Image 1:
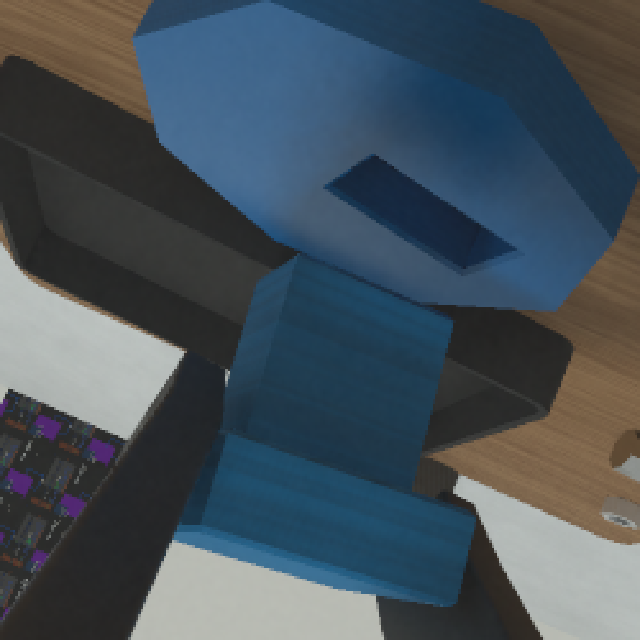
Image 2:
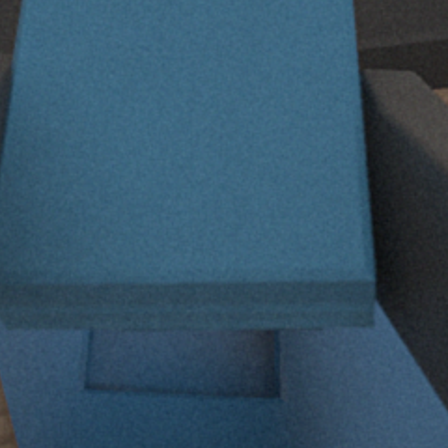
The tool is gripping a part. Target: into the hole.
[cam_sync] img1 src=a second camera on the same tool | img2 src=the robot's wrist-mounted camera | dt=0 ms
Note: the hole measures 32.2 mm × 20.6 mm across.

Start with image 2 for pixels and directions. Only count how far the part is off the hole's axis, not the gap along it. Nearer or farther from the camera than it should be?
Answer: farther

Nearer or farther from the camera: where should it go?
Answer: nearer

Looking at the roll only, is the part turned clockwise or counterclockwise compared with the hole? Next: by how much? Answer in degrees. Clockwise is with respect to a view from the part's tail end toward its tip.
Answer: 0°

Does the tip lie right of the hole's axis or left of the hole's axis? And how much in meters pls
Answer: 0.005 m right

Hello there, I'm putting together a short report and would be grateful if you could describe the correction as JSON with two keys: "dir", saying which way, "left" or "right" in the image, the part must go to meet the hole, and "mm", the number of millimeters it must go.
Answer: {"dir": "left", "mm": 5}

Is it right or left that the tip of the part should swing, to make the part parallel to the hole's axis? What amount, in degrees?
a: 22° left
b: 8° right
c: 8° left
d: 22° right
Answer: c

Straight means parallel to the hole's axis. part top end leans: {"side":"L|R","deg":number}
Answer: {"side":"L","deg":8}

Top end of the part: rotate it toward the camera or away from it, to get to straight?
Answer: Away
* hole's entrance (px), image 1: [421, 220]
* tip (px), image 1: [355, 294]
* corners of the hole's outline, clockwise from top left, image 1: [328, 188], [374, 157], [519, 253], [461, 273]
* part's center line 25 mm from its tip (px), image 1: [319, 424]
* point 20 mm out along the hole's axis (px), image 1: [379, 313]
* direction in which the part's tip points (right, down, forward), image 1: [0.26, -0.94, 0.22]
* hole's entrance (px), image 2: [184, 329]
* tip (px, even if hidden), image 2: [218, 270]
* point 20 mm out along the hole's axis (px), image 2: [187, 277]
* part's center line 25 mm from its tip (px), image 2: [201, 198]
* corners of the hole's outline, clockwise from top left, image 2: [94, 268], [278, 276], [281, 396], [83, 386]
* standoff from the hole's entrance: 0.019 m
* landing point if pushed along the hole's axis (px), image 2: [214, 319]
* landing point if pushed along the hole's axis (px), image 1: [395, 208]
